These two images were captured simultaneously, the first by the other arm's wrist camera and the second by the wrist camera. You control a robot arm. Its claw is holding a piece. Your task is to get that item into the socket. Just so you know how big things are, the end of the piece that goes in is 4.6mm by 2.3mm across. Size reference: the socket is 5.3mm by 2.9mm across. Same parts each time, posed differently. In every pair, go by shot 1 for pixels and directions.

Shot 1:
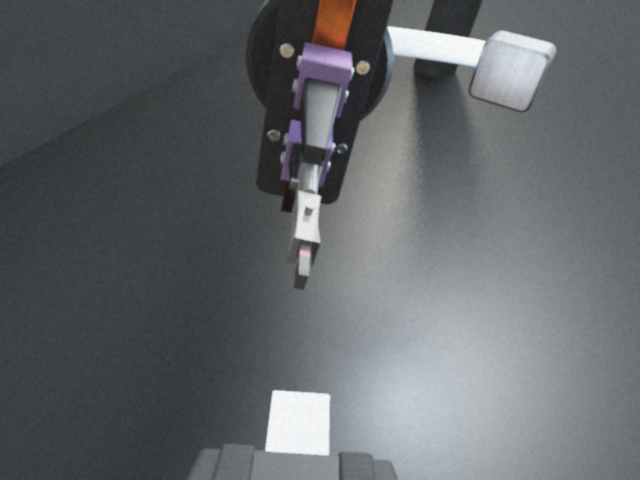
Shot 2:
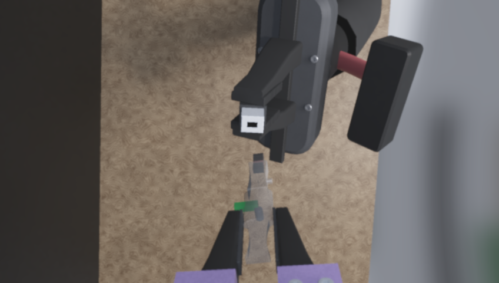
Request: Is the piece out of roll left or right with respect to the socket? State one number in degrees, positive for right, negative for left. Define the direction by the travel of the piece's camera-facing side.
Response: 11

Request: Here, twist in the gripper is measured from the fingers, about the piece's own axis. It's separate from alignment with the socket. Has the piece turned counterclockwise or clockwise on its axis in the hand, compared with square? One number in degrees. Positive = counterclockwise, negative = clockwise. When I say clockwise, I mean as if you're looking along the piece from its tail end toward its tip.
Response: 3

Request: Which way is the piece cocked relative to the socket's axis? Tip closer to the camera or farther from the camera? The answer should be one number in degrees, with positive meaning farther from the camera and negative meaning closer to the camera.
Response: 0

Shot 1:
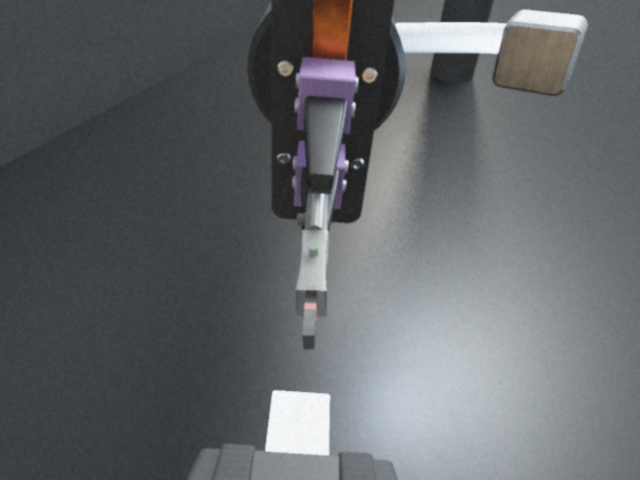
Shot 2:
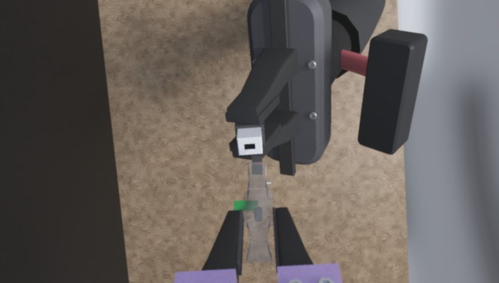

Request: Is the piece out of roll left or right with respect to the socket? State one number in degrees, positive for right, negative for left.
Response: -4

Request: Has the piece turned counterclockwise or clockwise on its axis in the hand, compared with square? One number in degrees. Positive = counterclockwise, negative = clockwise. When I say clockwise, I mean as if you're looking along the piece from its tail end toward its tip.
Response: -4

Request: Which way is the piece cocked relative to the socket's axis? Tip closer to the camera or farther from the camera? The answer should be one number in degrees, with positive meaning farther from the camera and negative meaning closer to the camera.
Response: 1

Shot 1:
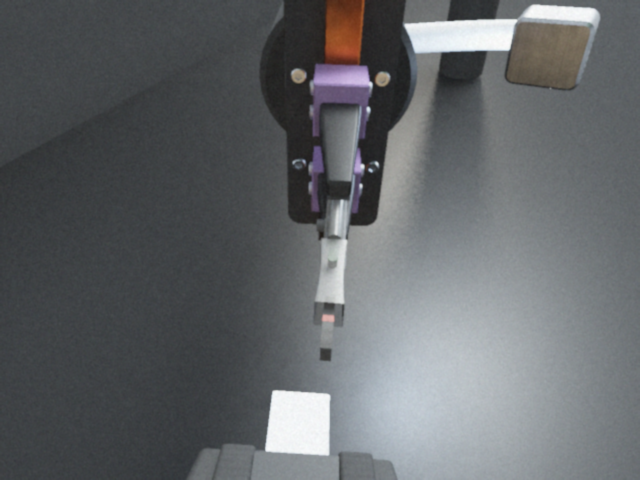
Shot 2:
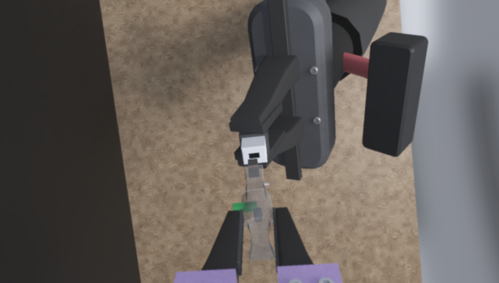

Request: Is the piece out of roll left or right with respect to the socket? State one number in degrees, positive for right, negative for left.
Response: -2

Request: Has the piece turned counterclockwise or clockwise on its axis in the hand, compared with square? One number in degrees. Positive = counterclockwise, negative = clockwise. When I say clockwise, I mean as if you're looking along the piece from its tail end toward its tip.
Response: 0

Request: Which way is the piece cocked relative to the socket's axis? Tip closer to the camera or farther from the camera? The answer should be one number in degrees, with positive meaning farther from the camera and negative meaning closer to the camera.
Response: 3
